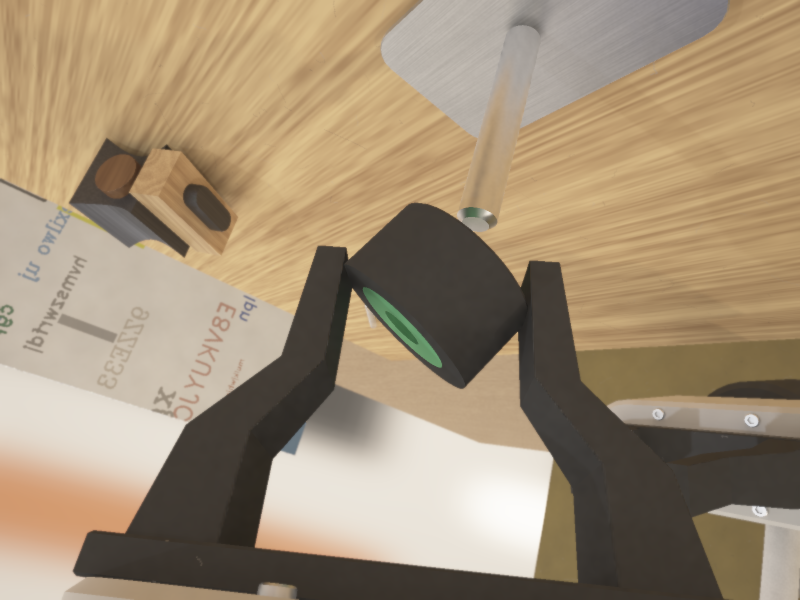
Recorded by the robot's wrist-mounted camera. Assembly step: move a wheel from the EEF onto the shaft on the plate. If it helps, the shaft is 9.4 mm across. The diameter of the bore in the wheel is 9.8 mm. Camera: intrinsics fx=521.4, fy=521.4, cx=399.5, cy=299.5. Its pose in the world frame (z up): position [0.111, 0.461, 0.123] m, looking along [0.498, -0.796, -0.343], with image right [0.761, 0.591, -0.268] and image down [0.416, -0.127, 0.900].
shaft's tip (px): (475, 224)
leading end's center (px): (465, 264)
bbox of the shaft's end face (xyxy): [462, 216, 489, 231]
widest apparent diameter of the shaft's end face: 28 px
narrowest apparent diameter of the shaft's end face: 14 px
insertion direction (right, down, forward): [0.27, -0.90, 0.34]
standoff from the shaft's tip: 11.2 mm
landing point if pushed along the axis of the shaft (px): (476, 220)
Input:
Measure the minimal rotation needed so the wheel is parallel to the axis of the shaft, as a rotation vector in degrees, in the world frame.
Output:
[-21, 21, 0]
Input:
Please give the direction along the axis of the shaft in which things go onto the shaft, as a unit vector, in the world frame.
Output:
[0.00, 0.00, -1.00]
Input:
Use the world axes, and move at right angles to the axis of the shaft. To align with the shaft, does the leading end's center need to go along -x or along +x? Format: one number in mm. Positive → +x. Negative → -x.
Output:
+1.0
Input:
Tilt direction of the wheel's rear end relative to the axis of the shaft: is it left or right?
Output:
left
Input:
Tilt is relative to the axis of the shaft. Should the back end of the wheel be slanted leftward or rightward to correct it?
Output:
It should be slanted rightward.
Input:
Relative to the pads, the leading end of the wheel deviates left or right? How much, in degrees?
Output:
right, 39 degrees
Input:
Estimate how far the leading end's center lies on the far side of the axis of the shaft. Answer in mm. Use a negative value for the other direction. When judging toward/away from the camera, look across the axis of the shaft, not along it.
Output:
-1.7
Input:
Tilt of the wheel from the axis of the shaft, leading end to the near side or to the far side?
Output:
near side
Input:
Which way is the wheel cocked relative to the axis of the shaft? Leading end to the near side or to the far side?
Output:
near side
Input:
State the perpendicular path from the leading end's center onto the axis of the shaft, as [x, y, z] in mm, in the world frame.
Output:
[1.0, -1.3, 0.0]
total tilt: 29 degrees
